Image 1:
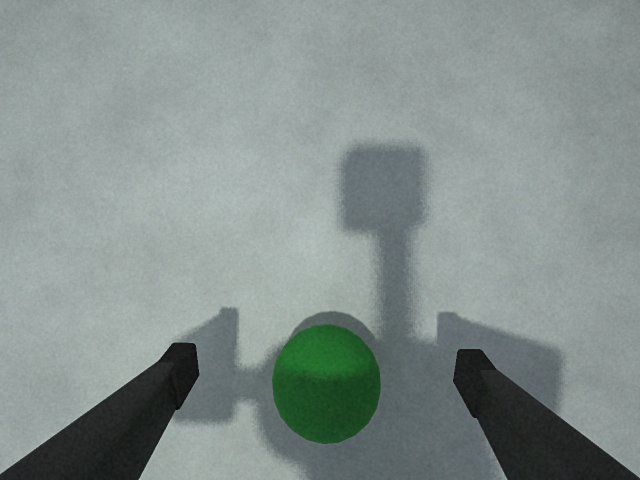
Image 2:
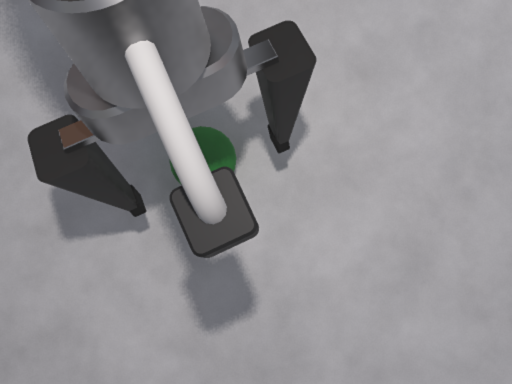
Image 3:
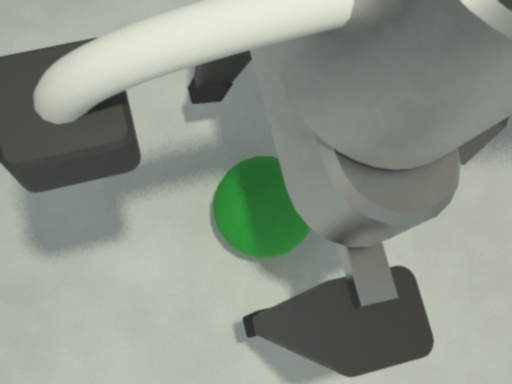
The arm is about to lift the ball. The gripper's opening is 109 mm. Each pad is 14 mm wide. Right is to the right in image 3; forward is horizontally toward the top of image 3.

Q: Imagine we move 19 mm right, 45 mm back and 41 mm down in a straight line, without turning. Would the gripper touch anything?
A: Yes.
